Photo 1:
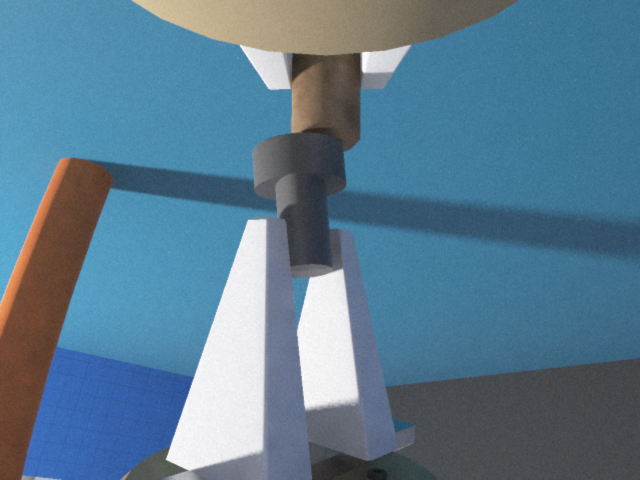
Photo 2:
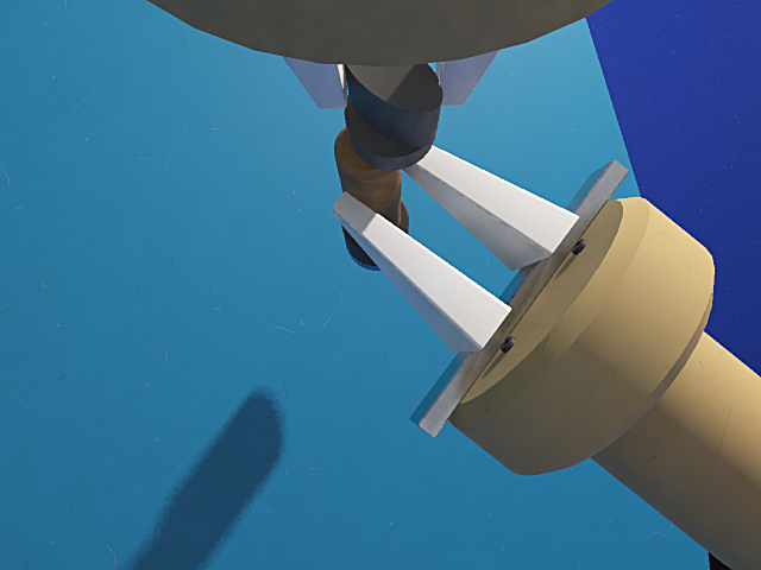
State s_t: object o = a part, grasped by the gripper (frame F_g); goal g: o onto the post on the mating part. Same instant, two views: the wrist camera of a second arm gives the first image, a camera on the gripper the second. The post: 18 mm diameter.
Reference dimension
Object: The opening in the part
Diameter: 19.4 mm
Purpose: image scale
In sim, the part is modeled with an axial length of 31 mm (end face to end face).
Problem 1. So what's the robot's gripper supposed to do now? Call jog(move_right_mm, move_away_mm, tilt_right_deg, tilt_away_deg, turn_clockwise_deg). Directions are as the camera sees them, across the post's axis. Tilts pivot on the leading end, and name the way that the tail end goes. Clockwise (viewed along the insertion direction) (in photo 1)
jog(7.2, 2.3, -5, 4, 0)
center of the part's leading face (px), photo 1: [297, 150]
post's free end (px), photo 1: [326, 146]
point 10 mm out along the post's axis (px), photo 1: [326, 184]
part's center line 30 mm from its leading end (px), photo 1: [306, 266]
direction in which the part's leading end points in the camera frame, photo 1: [-0.08, -0.98, 0.19]
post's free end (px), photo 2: [367, 145]
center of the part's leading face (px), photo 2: [392, 127]
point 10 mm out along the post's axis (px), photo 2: [365, 127]
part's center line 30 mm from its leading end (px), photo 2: [392, 73]
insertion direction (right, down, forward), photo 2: [0.02, 0.23, 0.97]
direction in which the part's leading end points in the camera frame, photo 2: [0.02, 0.12, 0.99]
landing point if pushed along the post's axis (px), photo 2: [392, 130]
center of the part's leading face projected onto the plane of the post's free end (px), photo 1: [297, 143]
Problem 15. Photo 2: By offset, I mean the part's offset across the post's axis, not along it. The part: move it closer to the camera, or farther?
Closer
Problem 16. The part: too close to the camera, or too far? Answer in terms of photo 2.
Too far
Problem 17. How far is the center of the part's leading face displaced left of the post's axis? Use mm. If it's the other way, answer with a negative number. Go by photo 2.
-6.5
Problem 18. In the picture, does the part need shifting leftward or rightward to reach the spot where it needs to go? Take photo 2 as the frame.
It needs shifting leftward.
